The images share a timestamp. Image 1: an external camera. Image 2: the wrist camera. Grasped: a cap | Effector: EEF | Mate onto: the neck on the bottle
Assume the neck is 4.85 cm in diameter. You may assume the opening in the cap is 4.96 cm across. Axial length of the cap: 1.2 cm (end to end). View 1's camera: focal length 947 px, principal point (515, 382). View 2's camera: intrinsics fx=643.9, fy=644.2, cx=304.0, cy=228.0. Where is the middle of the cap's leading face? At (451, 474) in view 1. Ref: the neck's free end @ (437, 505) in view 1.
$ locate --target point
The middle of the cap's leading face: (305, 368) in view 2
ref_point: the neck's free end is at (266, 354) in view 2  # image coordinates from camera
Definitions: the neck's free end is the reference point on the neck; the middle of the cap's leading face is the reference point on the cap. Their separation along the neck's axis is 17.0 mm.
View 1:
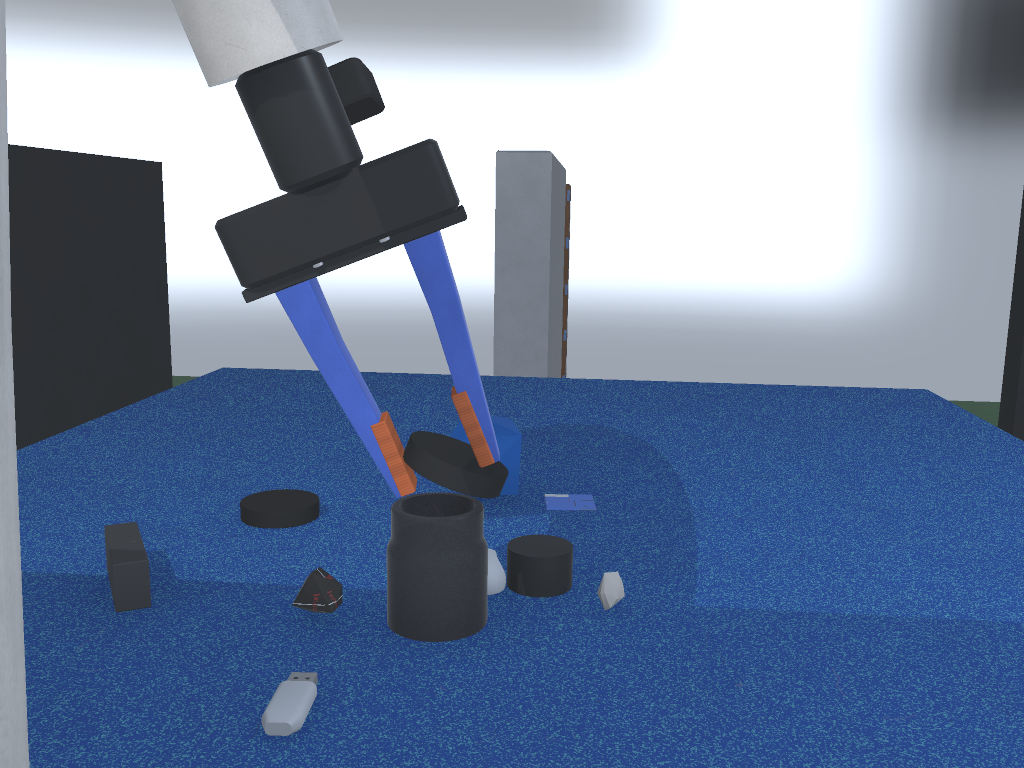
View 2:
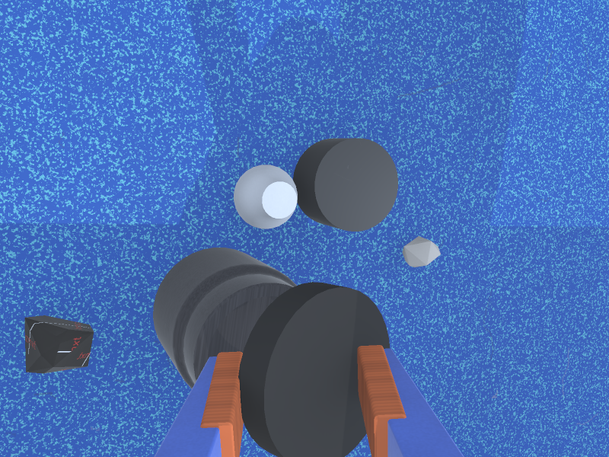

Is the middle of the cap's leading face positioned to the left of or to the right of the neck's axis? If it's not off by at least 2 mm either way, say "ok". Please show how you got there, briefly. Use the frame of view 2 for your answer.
Leading end at (305, 368), neck at (266, 354)
Gap along the axis ≈ 17.0 mm
Pushed straight on, it lands at (286, 352)
Its miss has a component of 20.7 px to the right
Scale that way ≈ 2.82 px/mm
Offset = 20.7 / 2.82 = 7.3 mm
Answer: Right
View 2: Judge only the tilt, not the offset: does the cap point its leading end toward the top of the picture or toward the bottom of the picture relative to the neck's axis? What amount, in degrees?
Down, 1°
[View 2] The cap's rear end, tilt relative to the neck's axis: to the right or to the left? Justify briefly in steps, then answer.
Leading end at (305, 368)
10 mm back along its center line: (328, 375)
If it were straight, that would be at (318, 378)
The difference has a component of 11.1 px to the right
At about 3.07 px/mm, that's 11.1 / 3.07 = 3.6 mm
Its rear end leans asin(3.6 / 10) = 21° that way, so its leading end points to the left
Answer: Right
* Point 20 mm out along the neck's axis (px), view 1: (437, 468)
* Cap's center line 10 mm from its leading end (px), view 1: (458, 456)
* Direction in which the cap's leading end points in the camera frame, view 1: [-0.38, 0.91, 0.16]
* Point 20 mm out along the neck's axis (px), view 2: (287, 374)
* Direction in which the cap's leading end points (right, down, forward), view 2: [-0.69, -0.08, 0.72]
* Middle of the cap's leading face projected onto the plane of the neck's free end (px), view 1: (451, 505)
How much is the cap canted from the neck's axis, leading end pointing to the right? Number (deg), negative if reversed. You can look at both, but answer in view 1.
-21
